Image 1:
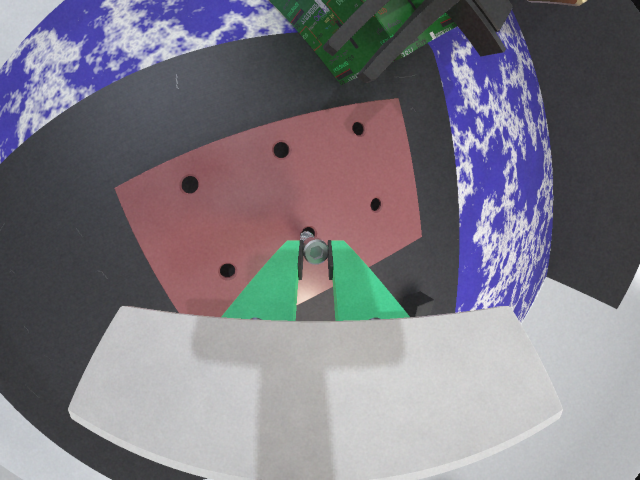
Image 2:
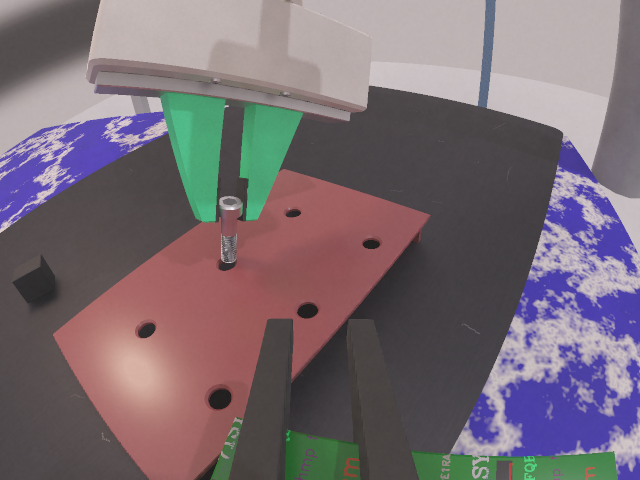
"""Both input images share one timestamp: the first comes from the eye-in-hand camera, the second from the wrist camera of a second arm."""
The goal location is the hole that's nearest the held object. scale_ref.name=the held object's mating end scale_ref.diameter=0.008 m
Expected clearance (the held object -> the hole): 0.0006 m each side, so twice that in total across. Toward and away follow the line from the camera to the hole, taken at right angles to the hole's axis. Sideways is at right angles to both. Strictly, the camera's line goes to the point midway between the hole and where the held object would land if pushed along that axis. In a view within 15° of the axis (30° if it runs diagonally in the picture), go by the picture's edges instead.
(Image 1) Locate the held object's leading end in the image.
[306, 237]
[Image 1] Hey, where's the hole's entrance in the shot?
[308, 234]
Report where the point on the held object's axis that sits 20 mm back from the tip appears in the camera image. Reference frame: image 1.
[312, 245]
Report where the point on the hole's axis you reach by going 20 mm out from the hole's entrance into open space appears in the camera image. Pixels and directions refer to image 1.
[323, 244]
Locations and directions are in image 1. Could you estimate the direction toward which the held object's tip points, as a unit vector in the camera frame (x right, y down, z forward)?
[-0.18, -0.24, 0.95]
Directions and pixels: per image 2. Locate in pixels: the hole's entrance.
[226, 263]
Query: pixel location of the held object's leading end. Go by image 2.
[228, 258]
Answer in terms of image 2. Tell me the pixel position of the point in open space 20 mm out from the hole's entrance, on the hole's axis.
[216, 231]
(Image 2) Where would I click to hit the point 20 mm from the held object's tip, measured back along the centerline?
[229, 225]
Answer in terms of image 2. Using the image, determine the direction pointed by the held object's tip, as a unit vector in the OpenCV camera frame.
[-0.16, 0.81, 0.57]
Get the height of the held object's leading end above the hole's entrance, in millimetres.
1.0
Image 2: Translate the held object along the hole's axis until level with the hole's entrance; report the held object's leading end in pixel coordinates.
[229, 260]
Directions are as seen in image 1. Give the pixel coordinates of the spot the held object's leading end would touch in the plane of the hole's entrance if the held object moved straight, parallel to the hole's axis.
[305, 237]
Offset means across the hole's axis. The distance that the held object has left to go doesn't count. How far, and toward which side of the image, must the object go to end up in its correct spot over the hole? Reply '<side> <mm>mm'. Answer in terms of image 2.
left 1.8mm
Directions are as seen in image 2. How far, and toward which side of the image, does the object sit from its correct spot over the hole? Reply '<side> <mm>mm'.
right 1.8mm
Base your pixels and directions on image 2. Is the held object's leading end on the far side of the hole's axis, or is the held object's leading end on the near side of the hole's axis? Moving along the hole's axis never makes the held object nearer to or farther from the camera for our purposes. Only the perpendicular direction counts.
far side
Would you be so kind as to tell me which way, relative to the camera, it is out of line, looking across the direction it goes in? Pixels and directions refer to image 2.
Away from the camera
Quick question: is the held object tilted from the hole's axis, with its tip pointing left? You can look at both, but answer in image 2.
yes
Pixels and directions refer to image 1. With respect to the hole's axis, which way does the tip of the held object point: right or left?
right
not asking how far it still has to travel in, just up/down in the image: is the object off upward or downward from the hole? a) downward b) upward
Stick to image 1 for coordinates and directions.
a
